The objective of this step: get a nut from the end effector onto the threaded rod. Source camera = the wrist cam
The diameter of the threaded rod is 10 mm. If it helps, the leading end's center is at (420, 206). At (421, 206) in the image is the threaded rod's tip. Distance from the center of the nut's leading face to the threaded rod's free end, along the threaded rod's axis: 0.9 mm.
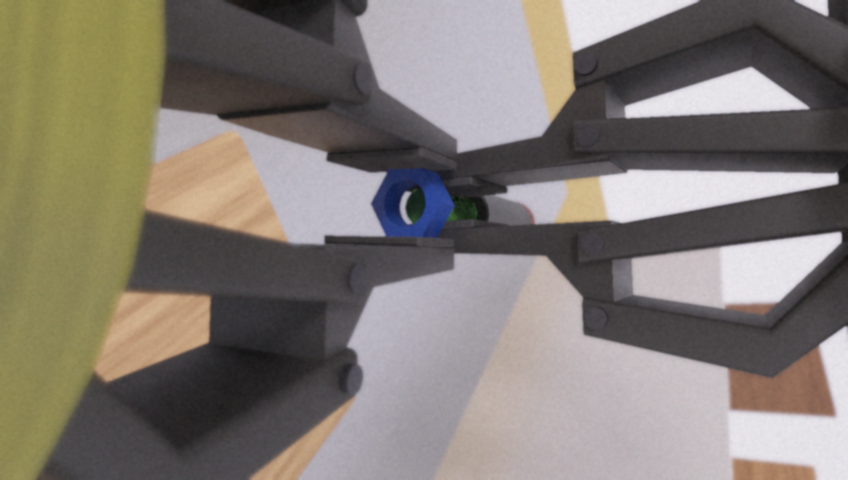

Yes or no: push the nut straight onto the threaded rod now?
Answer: Yes. It's lined up and straight, so slide it straight on.
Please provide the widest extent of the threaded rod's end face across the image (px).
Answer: 39 px
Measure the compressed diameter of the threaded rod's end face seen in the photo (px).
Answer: 34 px
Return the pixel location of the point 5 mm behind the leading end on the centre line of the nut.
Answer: (411, 204)
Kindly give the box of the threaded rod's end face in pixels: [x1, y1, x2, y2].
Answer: [404, 187, 439, 226]
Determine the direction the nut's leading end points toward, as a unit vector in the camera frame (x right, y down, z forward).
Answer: [0.44, 0.03, 0.90]
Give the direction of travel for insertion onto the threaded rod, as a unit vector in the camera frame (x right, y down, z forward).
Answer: [0.43, 0.02, 0.90]
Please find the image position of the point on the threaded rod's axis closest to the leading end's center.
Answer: (420, 206)
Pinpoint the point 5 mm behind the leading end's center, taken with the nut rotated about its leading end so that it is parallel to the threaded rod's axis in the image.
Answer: (411, 204)
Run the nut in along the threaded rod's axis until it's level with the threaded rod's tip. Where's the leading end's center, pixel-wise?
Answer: (421, 206)
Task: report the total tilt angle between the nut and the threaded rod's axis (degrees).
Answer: 0.5°
